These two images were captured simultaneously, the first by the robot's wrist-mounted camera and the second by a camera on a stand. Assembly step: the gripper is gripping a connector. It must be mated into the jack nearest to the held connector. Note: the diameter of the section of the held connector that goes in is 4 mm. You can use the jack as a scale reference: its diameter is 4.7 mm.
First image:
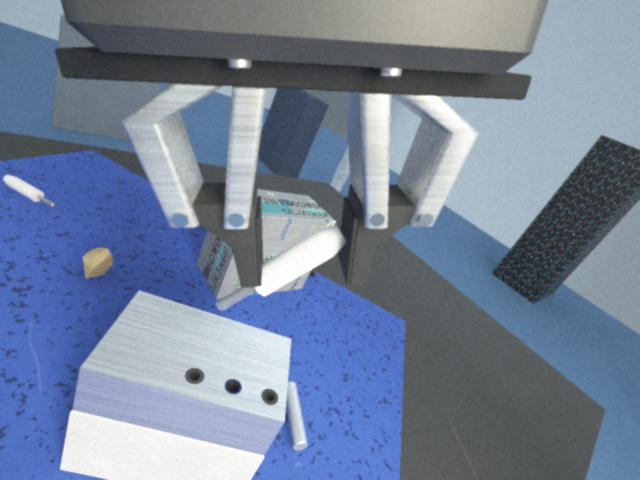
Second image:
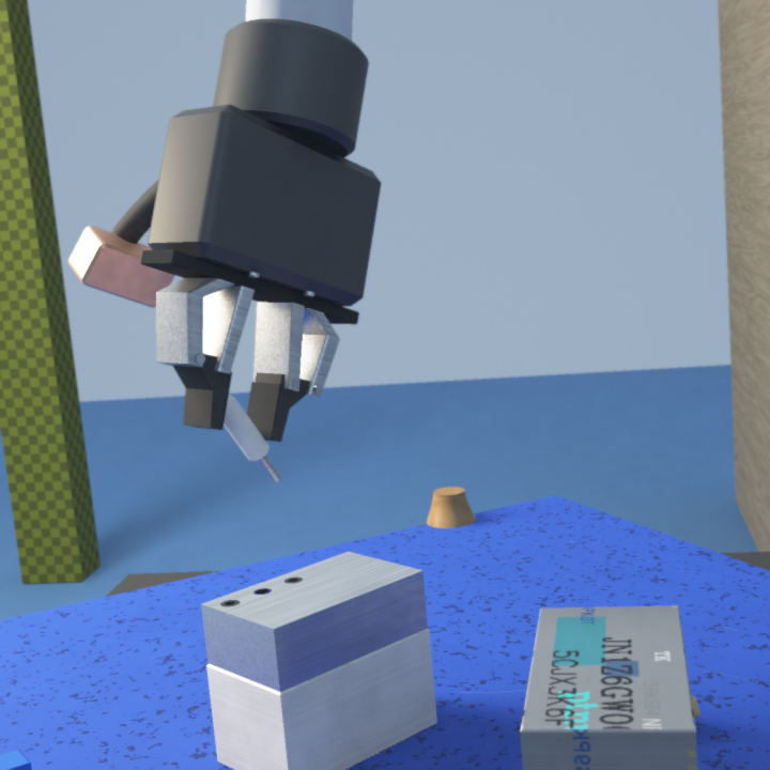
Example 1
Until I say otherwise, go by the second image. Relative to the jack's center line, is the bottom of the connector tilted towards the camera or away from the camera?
away
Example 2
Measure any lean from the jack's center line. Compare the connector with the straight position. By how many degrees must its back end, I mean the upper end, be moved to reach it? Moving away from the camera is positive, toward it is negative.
+25°
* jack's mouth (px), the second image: (293, 580)
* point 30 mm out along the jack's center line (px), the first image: (213, 327)
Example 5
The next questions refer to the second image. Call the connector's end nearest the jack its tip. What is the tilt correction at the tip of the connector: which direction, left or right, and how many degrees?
Left, 24°
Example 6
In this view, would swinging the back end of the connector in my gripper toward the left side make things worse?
Yes
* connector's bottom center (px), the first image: (219, 306)
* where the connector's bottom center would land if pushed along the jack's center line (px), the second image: (288, 577)
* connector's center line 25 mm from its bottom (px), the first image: (274, 273)
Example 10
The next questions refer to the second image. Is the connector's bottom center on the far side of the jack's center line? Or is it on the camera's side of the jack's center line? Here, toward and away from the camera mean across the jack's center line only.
far side
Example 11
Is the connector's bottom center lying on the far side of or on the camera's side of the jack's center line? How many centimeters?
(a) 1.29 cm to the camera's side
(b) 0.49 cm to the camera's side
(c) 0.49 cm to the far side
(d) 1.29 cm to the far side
c
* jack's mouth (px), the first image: (194, 375)
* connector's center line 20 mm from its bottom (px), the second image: (256, 448)
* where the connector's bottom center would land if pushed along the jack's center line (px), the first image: (188, 385)
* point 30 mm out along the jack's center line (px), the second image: (286, 515)
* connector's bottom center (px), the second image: (278, 479)
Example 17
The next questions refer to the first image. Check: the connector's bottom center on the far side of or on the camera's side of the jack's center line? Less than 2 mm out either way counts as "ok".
camera's side
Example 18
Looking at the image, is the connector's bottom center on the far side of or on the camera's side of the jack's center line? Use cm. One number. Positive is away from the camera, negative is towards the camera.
-0.53
